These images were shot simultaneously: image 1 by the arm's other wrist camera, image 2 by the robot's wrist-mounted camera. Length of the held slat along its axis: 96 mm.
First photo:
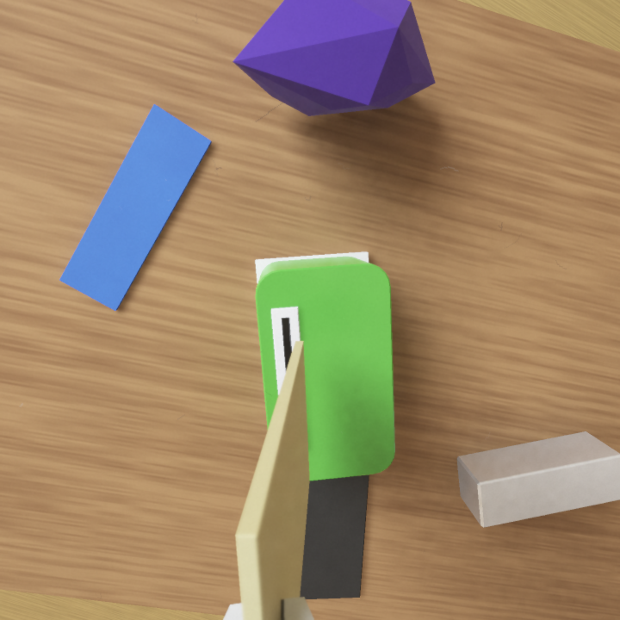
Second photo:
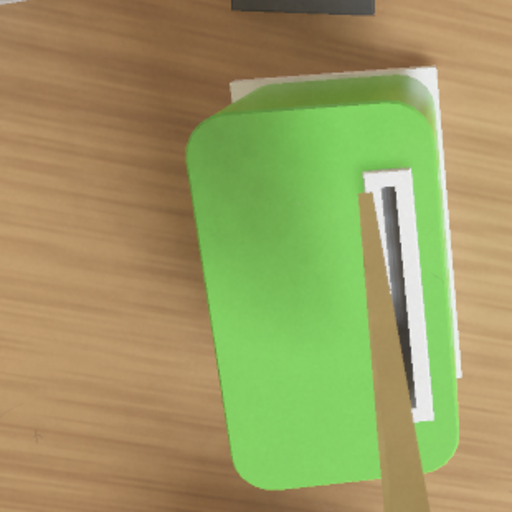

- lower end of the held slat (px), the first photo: [302, 412]
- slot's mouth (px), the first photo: [290, 382]
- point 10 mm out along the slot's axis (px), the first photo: [291, 392]
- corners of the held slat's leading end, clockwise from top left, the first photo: [295, 340], [303, 340], [309, 478], [302, 478]
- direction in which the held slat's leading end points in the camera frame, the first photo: [0.05, -0.20, 0.98]
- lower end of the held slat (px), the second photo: [375, 320]
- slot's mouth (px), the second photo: [399, 301]
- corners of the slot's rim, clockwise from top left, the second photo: [380, 187], [395, 186], [416, 408], [402, 409]
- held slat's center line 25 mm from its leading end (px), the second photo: [382, 383]
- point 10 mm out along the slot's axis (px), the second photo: [397, 320]
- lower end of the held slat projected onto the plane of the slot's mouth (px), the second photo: [381, 284]
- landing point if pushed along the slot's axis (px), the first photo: [299, 392]
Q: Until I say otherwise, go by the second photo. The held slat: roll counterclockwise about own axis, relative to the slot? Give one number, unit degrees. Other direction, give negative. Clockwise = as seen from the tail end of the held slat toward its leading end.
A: -1.4
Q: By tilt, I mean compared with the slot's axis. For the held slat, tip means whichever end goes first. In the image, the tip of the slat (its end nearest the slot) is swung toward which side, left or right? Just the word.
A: left
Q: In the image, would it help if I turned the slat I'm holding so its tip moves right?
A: Yes
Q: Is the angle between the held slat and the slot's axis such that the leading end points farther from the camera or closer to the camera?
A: farther
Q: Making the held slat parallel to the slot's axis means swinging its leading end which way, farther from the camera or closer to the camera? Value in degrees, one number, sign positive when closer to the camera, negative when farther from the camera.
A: 1.6
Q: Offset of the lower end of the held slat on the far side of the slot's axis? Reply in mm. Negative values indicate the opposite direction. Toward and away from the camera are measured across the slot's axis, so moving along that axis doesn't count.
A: -3.7
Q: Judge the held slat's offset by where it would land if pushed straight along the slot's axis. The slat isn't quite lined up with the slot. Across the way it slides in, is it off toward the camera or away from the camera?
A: toward
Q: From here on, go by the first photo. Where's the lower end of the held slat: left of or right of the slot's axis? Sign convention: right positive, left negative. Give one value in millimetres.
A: 3.3
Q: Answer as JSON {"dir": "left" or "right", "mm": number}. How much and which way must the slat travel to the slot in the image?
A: {"dir": "left", "mm": 3.3}
